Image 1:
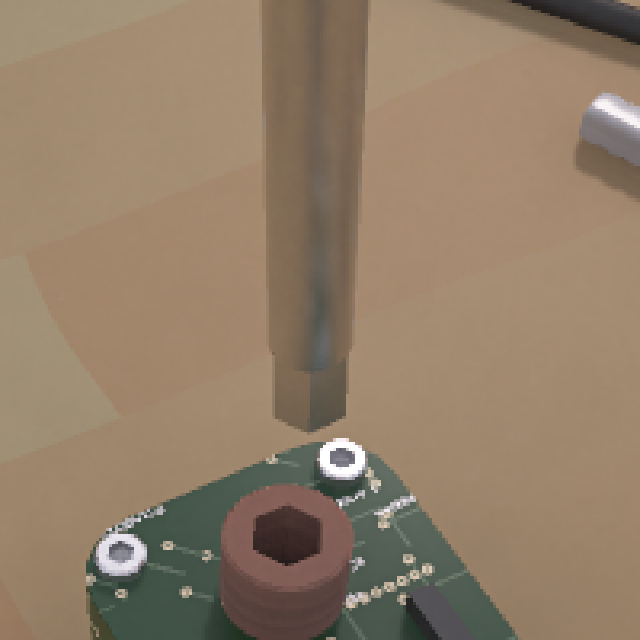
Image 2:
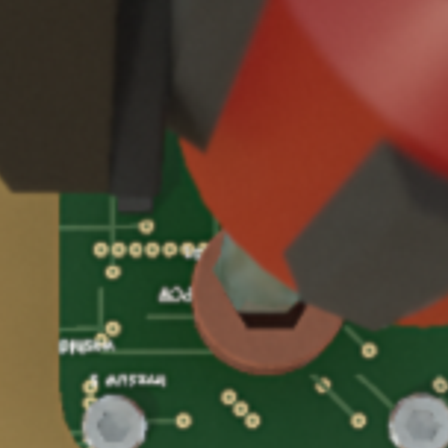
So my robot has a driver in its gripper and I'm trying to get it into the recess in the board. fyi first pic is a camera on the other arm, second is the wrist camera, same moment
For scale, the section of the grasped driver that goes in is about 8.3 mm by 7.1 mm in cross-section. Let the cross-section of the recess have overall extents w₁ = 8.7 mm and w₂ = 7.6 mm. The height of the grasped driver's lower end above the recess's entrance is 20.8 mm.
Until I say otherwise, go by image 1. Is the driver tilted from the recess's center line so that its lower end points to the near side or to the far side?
far side
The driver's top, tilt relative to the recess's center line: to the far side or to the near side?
near side
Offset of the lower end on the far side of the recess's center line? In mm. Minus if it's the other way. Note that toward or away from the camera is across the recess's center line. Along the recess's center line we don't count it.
1
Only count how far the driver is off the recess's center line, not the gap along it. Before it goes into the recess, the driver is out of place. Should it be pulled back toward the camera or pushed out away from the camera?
Pulled back
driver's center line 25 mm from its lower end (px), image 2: (293, 230)
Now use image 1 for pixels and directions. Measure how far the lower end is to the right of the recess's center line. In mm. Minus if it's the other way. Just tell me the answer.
1
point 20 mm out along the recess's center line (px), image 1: (297, 418)
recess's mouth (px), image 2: (270, 290)
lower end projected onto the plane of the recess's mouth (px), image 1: (297, 527)
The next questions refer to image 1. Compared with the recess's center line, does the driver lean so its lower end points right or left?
right
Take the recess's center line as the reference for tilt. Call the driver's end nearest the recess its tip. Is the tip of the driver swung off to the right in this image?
Yes.
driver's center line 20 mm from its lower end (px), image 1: (311, 265)
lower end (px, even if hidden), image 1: (309, 404)
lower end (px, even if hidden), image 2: (260, 270)
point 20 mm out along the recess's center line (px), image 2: (278, 266)
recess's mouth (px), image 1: (287, 535)
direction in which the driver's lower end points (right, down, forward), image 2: [0.00, 0.15, 0.99]
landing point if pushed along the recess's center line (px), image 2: (253, 295)
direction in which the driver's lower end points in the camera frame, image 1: [0.10, 0.48, 0.87]
